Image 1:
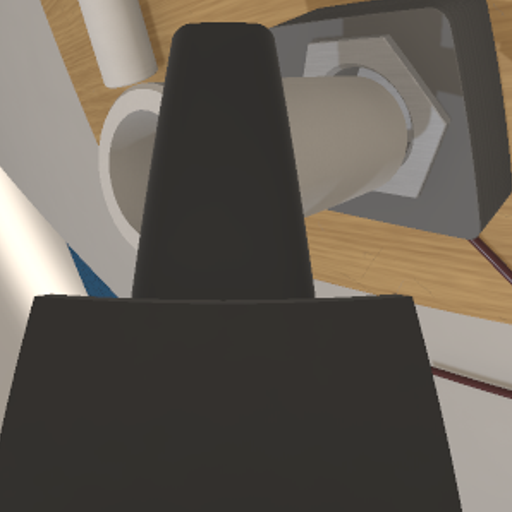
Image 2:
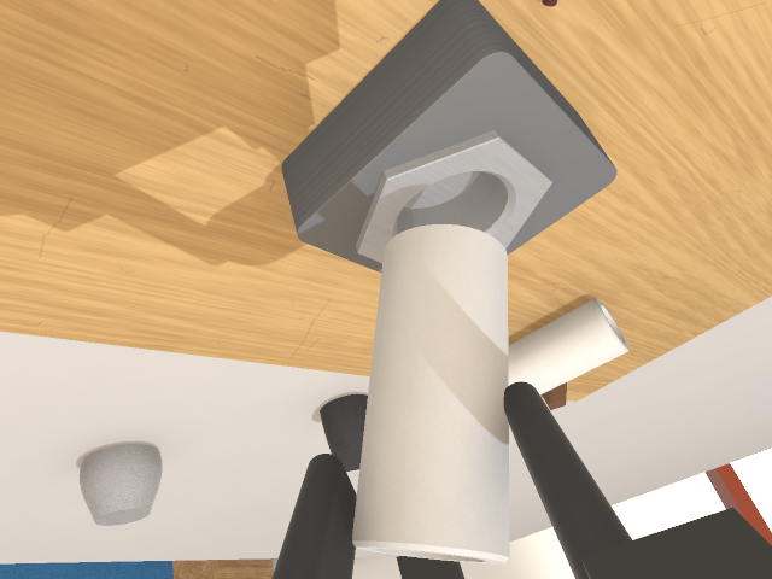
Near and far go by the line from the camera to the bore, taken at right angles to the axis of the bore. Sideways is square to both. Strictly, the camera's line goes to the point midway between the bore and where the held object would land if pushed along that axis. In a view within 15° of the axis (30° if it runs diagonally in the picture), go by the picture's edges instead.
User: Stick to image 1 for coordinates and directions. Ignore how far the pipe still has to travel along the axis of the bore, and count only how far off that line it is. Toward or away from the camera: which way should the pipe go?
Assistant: Away from the camera
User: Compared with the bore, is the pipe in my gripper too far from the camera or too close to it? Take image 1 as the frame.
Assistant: It's too close to the camera.
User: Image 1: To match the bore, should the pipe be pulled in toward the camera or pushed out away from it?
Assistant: Pushed out
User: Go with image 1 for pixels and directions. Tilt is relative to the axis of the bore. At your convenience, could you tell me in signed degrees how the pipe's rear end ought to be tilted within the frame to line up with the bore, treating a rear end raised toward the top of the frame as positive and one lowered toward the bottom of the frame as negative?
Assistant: -11.4°
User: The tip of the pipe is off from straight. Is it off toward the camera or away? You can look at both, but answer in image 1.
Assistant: away
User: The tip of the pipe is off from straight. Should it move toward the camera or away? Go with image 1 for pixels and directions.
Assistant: toward
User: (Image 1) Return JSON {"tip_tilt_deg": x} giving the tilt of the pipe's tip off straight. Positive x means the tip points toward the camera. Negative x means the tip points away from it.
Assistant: {"tip_tilt_deg": -18.2}
